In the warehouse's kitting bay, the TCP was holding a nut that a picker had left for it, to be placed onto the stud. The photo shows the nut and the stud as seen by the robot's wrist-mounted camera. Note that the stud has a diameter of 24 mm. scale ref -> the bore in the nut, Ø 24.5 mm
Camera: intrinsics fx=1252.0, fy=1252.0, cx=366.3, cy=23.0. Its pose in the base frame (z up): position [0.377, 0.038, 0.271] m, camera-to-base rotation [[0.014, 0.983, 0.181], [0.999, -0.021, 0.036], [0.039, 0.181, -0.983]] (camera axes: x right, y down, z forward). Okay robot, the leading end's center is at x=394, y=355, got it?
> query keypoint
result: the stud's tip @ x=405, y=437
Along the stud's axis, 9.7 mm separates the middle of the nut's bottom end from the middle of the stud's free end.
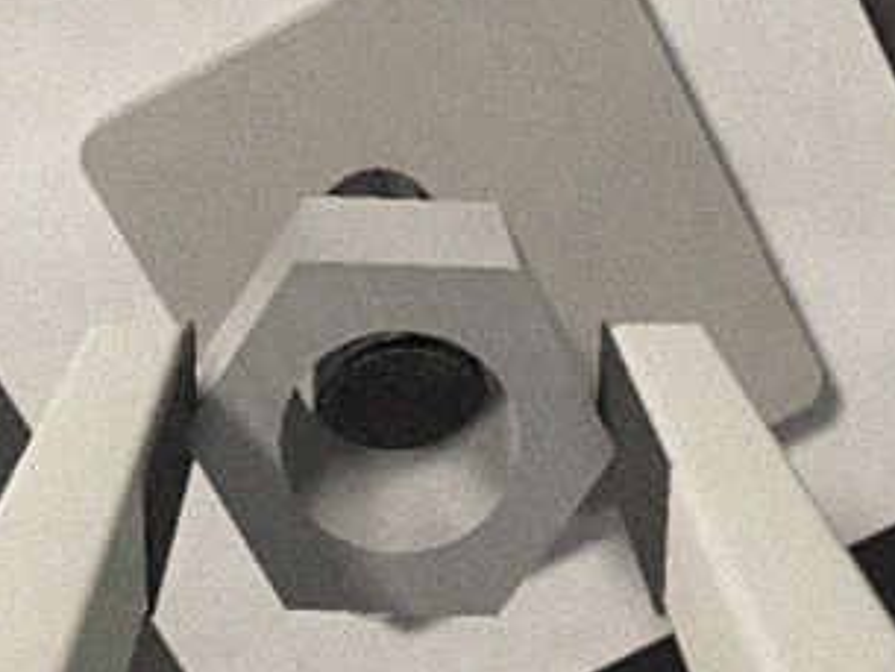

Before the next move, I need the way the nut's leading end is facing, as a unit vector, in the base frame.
[0.00, 0.04, -1.00]

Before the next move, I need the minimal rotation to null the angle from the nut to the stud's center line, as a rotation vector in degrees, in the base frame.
[-2, 0, 0]

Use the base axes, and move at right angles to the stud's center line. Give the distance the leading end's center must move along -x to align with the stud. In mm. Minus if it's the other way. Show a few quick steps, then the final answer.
Move right ≈ -0.1 mm, along [-0.12, 0.99, 0.00]
Move farther from the camera ≈ 16.0 mm, along [0.99, 0.12, 0.00]
x: -0.1 × -0.12 + 16.0 × 0.99 = 15.9 mm
=> -15.9

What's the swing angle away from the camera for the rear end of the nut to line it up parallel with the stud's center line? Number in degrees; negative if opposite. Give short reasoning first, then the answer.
Leading end at x=394, y=355
20 mm back along its center line: x=399, y=441
If it were straight, that would be at x=406, y=441
The difference has a component of 1.1 px closer to the camera
At about 9.03 px/mm, that's 1.1 / 9.03 = 0.1 mm
Its rear end leans asin(0.1 / 20) = 0° that way
=> 0

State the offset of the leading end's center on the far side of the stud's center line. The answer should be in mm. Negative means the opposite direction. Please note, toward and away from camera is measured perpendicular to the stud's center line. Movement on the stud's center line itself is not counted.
-16.0

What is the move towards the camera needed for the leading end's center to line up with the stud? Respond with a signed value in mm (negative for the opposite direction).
-16.0
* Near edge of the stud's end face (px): x=394, y=359
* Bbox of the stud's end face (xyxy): [320, 358, 489, 514]
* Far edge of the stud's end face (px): x=416, y=514
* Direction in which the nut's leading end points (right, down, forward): [0.00, -0.18, 0.98]
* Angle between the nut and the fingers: 0°
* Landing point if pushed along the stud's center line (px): x=389, y=320
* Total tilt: 2°
